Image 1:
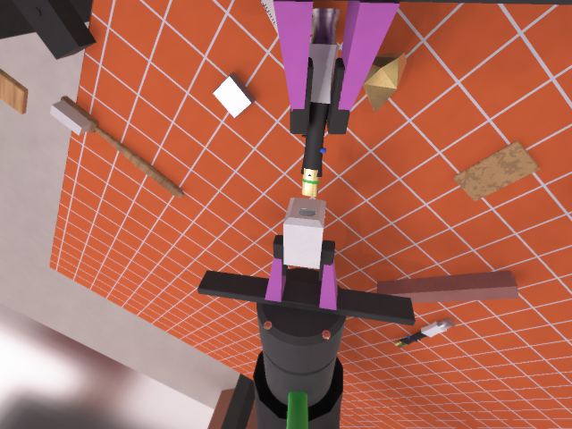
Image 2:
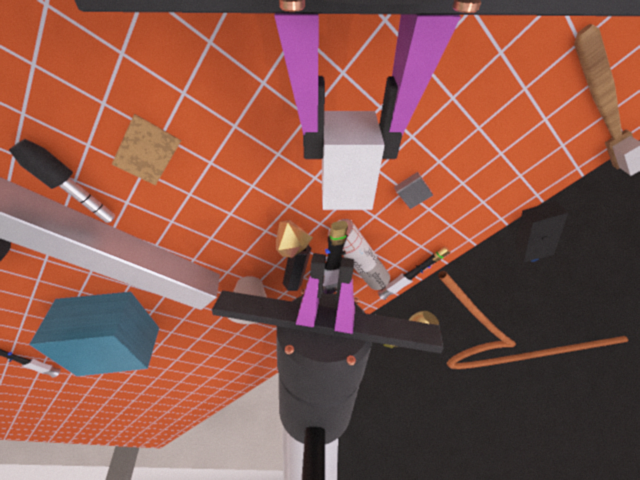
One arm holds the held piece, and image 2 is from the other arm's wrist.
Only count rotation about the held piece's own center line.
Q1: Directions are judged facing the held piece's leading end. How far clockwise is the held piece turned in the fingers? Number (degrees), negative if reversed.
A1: -23

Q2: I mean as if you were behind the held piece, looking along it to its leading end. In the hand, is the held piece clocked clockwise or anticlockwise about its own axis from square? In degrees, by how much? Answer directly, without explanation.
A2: clockwise, 23°
